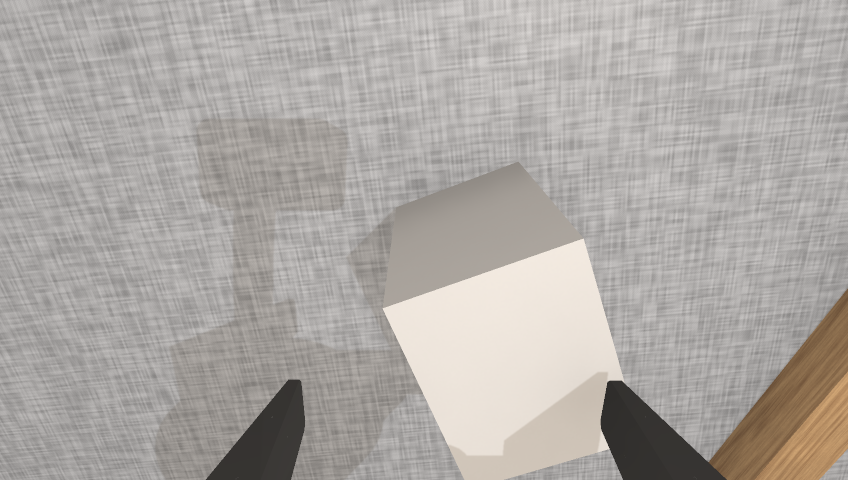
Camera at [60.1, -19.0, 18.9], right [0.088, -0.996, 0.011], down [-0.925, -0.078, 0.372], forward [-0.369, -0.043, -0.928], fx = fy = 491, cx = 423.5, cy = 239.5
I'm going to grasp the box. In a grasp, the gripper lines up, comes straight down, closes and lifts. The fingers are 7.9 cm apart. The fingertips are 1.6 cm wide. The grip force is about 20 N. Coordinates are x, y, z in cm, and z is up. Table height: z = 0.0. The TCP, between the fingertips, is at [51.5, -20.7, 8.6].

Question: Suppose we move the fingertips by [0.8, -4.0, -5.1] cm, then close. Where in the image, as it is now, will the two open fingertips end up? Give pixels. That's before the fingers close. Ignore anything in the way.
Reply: [448, 292] and [669, 293]

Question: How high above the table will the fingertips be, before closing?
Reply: 3.5 cm

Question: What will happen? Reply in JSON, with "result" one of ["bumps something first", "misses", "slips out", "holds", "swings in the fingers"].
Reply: {"result": "bumps something first"}

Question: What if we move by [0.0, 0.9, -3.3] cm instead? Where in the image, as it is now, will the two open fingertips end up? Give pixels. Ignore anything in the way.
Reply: [296, 330] and [540, 331]

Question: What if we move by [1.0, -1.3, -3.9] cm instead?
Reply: [368, 297] and [607, 298]

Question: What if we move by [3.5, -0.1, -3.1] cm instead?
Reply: [330, 235] and [597, 237]
